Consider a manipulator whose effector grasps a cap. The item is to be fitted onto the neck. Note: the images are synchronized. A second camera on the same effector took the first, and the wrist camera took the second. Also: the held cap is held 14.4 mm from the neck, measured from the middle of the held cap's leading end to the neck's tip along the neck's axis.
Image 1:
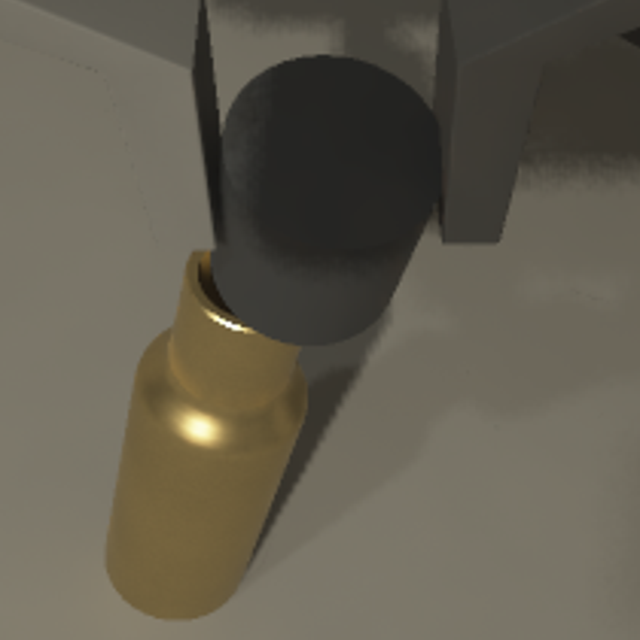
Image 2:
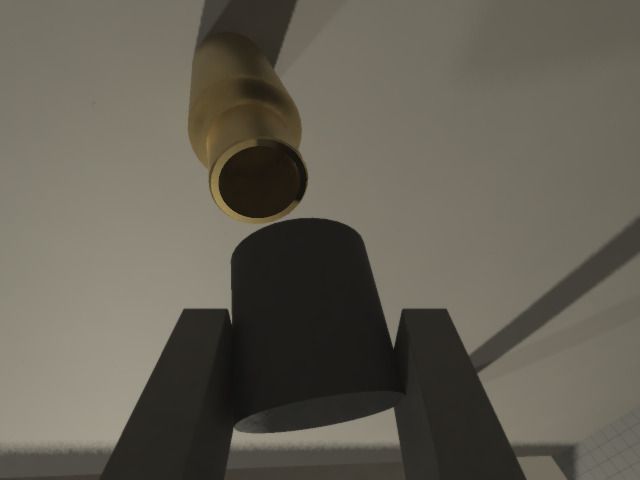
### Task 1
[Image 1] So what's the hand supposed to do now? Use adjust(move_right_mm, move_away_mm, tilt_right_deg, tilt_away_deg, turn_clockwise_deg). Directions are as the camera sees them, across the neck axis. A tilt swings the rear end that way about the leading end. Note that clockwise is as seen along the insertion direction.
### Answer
adjust(-6.2, 7.6, 2, 17, 0)
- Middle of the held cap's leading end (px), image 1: [305, 260]
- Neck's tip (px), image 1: [253, 279]
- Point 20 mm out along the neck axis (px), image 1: [280, 179]
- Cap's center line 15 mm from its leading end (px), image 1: [321, 203]
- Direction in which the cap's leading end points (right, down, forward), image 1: [-0.15, 0.38, 0.91]
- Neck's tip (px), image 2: [260, 184]
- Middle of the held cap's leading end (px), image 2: [299, 258]
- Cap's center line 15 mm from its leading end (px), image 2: [310, 335]
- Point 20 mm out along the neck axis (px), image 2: [276, 245]
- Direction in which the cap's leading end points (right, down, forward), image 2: [-0.16, -0.81, 0.56]
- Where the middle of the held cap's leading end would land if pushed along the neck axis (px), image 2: [285, 216]
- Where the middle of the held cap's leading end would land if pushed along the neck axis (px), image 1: [283, 328]
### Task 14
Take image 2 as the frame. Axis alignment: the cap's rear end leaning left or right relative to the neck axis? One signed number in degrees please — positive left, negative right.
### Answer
8
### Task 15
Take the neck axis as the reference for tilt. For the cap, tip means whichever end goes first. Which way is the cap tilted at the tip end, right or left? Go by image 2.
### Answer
Right
